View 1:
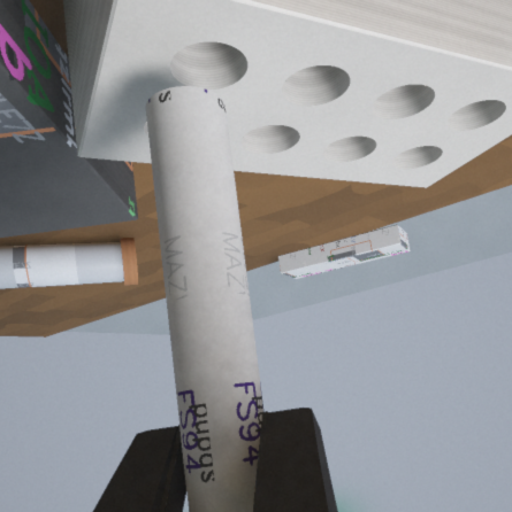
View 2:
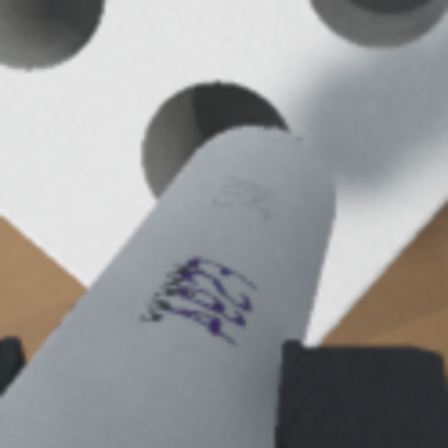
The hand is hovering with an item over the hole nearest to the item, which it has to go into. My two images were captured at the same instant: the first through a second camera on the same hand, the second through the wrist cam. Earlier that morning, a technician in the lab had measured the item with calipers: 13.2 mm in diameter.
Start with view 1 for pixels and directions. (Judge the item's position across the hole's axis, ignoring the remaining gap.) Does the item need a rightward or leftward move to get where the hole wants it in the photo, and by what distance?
Rightward, 5 mm

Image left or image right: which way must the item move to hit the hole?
Image right

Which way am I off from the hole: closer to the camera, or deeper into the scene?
Closer to the camera.

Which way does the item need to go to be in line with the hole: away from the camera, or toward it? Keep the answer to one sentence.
It needs to go away from the camera.

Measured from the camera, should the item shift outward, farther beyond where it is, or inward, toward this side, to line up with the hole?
Outward
